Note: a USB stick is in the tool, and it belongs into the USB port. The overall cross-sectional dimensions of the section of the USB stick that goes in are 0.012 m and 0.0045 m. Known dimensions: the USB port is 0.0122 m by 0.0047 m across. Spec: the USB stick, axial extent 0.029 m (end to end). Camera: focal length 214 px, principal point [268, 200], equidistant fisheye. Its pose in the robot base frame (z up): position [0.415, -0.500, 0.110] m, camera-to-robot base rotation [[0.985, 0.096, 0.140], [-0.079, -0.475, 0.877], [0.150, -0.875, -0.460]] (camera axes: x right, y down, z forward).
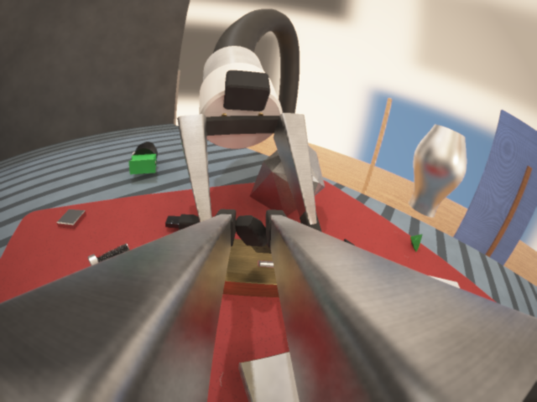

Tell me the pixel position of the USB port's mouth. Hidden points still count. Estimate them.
[268, 264]

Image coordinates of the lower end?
[265, 250]

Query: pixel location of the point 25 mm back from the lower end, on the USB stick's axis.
[247, 225]

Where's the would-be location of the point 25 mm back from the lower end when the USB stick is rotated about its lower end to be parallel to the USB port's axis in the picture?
[272, 215]

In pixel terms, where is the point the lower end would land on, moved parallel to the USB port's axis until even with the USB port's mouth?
[263, 263]

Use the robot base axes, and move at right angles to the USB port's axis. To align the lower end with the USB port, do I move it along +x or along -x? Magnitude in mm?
+x, 3 mm

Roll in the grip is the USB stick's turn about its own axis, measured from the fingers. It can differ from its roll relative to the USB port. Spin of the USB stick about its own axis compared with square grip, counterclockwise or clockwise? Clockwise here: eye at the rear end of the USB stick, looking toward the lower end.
clockwise

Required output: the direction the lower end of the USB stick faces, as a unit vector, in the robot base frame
[0.52, 0.21, -0.83]

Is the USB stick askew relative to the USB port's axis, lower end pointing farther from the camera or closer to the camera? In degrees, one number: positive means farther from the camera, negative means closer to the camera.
21

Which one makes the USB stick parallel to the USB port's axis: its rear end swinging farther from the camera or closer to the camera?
farther

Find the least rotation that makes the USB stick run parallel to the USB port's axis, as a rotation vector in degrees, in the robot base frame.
[-13, 32, 0]

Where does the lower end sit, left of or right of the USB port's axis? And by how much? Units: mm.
left, 3 mm

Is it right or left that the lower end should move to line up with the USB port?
right

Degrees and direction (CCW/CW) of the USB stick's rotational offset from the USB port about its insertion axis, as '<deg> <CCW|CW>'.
22 CW

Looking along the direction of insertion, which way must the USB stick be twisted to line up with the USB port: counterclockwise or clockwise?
counterclockwise

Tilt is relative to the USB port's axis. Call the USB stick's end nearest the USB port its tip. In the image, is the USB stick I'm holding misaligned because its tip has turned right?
Yes

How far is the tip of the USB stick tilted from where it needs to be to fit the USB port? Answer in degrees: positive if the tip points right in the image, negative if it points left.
+28°
